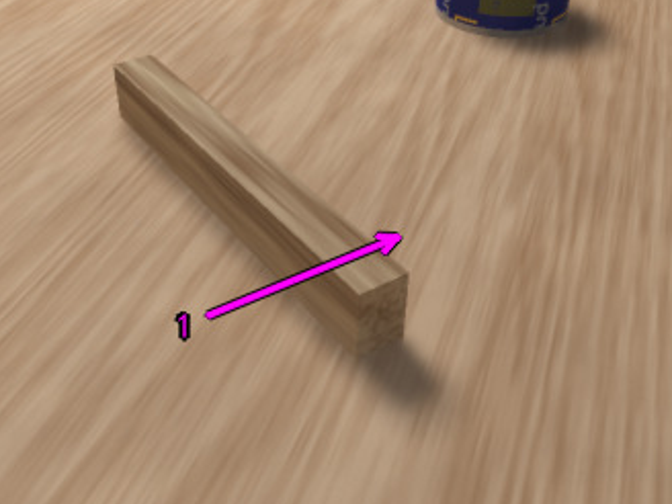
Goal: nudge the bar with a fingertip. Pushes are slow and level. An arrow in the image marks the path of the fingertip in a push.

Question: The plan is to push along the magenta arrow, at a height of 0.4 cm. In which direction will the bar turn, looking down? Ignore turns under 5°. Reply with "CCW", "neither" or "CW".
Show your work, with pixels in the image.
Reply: The push goes from [209, 315] to [396, 237].
In the image, it goes mostly right.
The center of mass is at [234, 178]. Projected to the push's height, it's at [235, 199].
The push's line passes below the center of mass.
Pushing right, below the center of mass, turns it counterclockwise.
Answer: CCW
